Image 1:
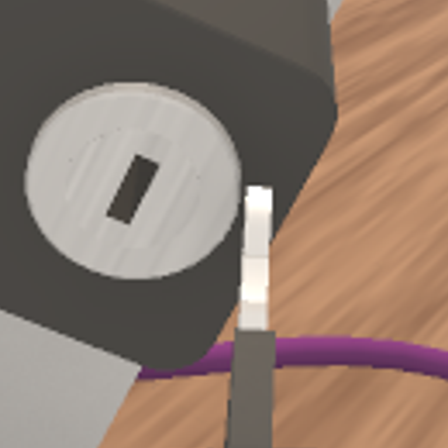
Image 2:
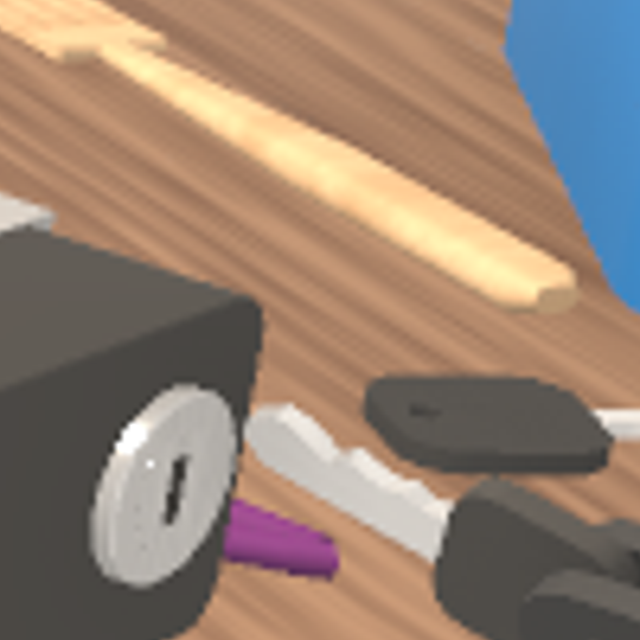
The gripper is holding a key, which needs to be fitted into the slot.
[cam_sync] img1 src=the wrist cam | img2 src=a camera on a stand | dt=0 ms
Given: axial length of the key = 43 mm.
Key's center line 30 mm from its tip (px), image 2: [505, 565]
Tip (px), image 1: [258, 194]
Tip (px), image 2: [251, 420]
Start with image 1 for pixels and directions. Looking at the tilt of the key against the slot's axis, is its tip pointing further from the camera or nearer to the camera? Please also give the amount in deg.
Nearer, 14°
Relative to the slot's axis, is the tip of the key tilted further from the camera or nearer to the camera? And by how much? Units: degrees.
Nearer, 14°
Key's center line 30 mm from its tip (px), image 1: [246, 437]
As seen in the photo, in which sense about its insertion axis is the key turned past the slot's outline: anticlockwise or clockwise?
anticlockwise
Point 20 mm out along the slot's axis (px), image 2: [347, 551]
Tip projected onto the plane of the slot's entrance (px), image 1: [258, 192]
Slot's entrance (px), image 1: [132, 189]
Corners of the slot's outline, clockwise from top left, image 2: [173, 459], [188, 453], [176, 521], [161, 527]
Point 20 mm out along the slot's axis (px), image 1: [116, 299]
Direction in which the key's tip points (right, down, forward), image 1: [0.04, -0.66, 0.75]
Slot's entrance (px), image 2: [175, 490]
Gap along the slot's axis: 0 mm
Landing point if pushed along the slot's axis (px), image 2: [247, 419]
